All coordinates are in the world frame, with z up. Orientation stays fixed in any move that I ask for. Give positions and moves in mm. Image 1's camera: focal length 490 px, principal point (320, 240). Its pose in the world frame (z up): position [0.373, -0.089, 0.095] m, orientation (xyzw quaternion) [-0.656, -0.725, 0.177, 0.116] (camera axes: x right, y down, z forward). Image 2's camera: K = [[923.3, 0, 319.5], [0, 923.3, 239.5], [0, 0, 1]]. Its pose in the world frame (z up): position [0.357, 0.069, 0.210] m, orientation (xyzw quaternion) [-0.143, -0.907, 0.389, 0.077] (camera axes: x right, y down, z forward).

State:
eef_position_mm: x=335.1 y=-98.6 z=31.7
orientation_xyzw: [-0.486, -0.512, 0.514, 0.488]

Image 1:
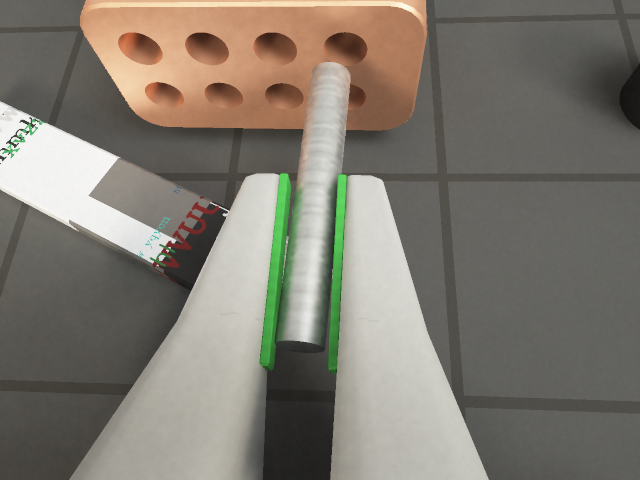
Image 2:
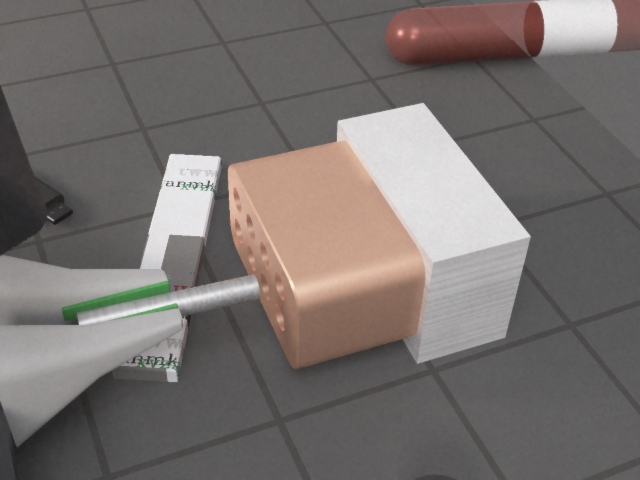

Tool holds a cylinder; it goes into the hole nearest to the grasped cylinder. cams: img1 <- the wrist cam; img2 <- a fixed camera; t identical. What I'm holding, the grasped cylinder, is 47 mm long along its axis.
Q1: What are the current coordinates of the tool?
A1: x=335.1 y=-98.6 z=31.7
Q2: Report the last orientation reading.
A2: [-0.486, -0.512, 0.514, 0.488]
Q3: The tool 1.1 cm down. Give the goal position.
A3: x=335.1 y=-98.6 z=20.7
